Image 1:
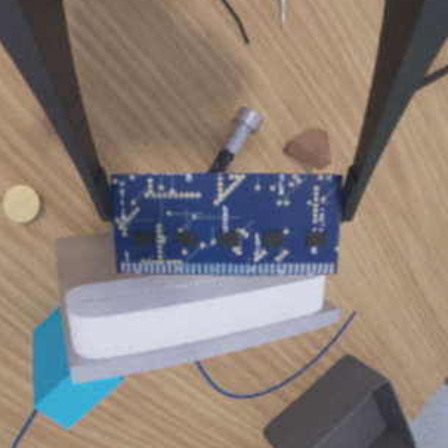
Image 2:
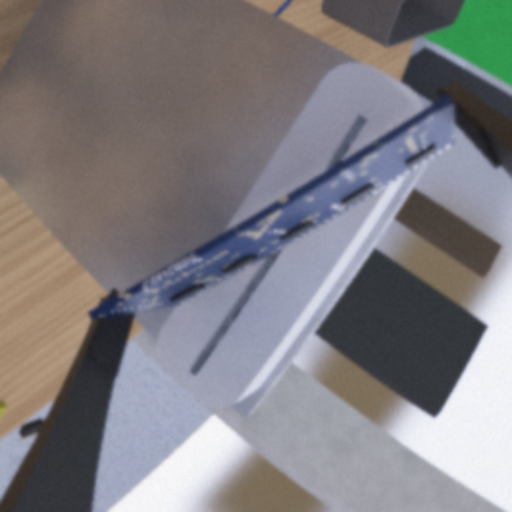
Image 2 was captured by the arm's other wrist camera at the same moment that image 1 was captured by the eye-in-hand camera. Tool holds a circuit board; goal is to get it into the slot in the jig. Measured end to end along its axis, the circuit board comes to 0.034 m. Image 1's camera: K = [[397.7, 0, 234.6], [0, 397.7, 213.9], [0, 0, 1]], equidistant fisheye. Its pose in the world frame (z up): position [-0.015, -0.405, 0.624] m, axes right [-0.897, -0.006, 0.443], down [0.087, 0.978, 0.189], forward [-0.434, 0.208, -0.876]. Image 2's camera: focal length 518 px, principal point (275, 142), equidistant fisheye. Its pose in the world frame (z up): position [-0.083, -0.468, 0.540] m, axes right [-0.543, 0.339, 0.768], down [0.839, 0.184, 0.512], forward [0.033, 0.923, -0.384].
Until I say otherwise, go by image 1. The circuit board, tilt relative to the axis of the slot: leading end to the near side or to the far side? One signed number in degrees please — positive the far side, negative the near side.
0
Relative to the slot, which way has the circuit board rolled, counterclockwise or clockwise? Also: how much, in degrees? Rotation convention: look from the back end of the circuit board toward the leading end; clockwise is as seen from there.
clockwise, 26°
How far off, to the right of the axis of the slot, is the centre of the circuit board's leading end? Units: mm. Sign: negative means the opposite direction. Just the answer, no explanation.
+10.6
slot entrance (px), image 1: (194, 284)
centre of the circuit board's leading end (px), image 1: (226, 274)
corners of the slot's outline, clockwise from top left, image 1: (83, 298), (285, 267), (288, 269), (84, 302)
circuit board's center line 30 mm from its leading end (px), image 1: (226, 184)
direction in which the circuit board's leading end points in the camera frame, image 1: [0.00, 0.98, 0.20]
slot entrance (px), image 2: (273, 254)
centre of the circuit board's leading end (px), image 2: (307, 229)
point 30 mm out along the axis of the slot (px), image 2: (216, 256)
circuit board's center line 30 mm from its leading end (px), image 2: (256, 224)
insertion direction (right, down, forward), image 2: [0.34, 0.18, 0.92]
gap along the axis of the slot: 3.4 mm
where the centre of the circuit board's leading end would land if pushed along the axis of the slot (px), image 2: (311, 230)
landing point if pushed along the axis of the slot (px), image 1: (226, 284)
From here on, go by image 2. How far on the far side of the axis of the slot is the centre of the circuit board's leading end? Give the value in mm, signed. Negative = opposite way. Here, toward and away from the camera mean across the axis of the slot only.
-9.1
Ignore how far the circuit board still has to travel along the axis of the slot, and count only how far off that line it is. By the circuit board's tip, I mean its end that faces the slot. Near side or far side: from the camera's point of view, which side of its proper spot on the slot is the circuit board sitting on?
Near side
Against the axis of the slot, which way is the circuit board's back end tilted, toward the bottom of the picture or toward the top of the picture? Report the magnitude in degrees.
0°
